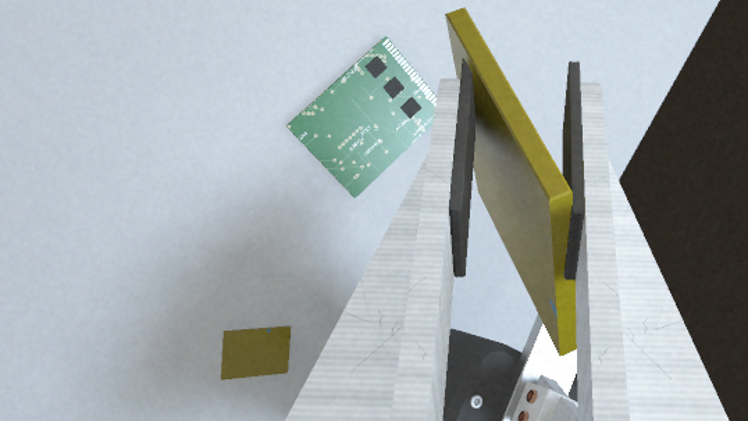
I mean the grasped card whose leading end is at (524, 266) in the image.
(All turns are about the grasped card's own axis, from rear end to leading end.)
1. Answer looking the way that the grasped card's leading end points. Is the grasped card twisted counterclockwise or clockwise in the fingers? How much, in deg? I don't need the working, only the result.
25.1° counterclockwise

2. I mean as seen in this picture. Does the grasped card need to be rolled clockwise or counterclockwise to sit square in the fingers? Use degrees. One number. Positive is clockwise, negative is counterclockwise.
25.1

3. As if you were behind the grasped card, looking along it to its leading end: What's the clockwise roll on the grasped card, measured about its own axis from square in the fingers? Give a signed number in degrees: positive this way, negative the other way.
-25.1

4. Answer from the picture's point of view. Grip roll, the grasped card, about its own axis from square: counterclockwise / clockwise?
counterclockwise
